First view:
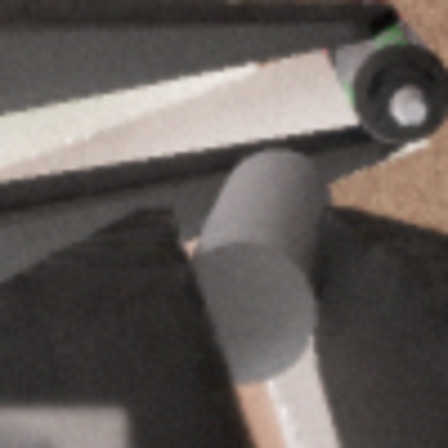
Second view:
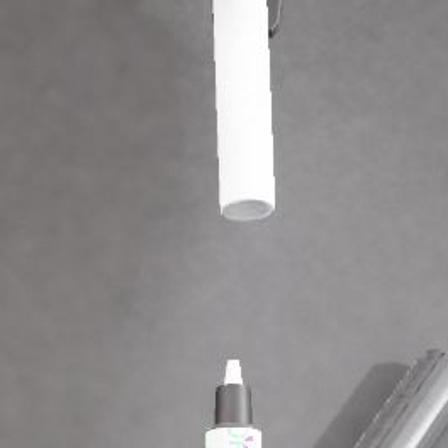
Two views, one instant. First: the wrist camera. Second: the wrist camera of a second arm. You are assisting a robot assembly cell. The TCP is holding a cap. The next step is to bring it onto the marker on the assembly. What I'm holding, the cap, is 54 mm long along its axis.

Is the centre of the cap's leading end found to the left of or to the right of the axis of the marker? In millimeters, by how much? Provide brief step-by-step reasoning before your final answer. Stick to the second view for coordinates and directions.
Leading end at (247, 210), marker at (233, 361)
Gap along the axis ≈ 26.6 mm
Pushed straight on, it lands at (248, 335)
Its miss has a component of 14.8 px to the right
Scale that way ≈ 4.77 px/mm
Offset = 14.8 / 4.77 = 3.1 mm
Final answer: 3.1 mm right
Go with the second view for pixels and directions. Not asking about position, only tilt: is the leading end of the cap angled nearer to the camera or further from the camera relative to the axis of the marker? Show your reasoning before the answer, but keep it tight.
Leading end at (247, 210)
30 mm back along its center line: (242, 69)
If it were straight, that would be at (247, 75)
The difference has a component of 7.1 px nearer to the camera
At about 3.17 px/mm, that's 7.1 / 3.17 = 2.2 mm
Its back end leans asin(2.2 / 30) = 4° that way, so its leading end points further from the camera
Final answer: further
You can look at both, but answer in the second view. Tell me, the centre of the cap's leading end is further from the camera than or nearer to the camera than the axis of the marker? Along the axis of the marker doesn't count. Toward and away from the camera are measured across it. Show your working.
Leading end at (247, 210), marker at (233, 361)
Gap along the axis ≈ 26.6 mm
Pushed straight on, it lands at (248, 335)
Its miss has a component of 25.7 px nearer to the camera
Scale that way ≈ 1.55 px/mm
Offset = 25.7 / 1.55 = 16.6 mm
Final answer: nearer
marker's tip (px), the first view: (414, 112)
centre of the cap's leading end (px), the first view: (277, 203)
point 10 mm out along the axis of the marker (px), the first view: (423, 125)
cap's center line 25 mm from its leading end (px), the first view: (264, 247)
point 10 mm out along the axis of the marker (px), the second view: (233, 318)
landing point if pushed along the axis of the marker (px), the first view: (270, 161)
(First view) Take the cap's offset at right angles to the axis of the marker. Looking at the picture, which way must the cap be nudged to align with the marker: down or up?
Up
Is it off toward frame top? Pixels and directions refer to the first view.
No
